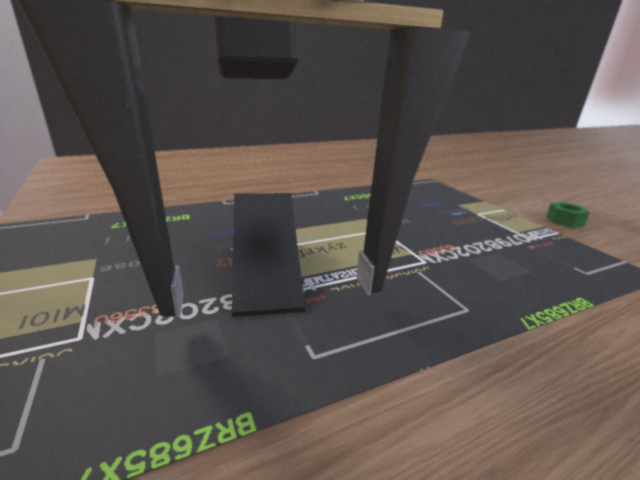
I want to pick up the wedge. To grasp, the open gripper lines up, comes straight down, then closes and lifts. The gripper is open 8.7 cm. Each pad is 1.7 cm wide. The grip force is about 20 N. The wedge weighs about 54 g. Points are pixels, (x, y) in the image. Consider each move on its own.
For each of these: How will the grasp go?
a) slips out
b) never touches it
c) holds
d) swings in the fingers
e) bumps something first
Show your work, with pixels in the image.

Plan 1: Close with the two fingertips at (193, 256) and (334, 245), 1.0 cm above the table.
Way in: clear.
The fingers overlap it by 2.0 cm from their tips.
Width at the pads: 3.7 cm
Once gripped, the pads press on it head-on.
Weight: about 54 g
Center of mass: (265, 246), 0.1 cm horizontally from the middle of where it's gripped
The pads can hold that.
Answer: c

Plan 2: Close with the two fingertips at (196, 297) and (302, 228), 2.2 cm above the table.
Way in: a finger hits the wedge at (293, 213).
Answer: e

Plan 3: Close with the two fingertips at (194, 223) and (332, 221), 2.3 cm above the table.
Way in: clear.
The fingers overlap it by 1.2 cm from their tips.
Width at the pads: 3.6 cm
Once gripped, the pads press on it head-on.
Weight: about 54 g
Center of mass: (265, 246), 1.3 cm horizontally from the middle of where it's gripped
The pads can hold that.
Answer: c

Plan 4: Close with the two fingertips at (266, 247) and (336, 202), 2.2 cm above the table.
Way in: clear.
The fingers overlap it by 1.0 cm from their tips.
They meet a corner or a slope.
That's too steep for friction to hold.
Answer: a

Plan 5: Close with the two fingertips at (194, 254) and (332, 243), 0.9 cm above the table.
Way in: clear.
The fingers overlap it by 2.2 cm from their tips.
Width at the pads: 3.7 cm
Once gripped, the pads press on it head-on.
Weight: about 54 g
Center of mass: (265, 246), 0.3 cm horizontally from the middle of where it's gripped
The pads can hold that.
Answer: c

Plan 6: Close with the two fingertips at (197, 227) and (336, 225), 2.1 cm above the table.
Way in: clear.
The fingers overlap it by 1.3 cm from their tips.
Width at the pads: 3.6 cm
Once gripped, the pads press on it head-on.
Weight: about 54 g
Center of mass: (265, 246), 1.0 cm horizontally from the middle of where it's gripped
The pads can hold that.
Answer: c
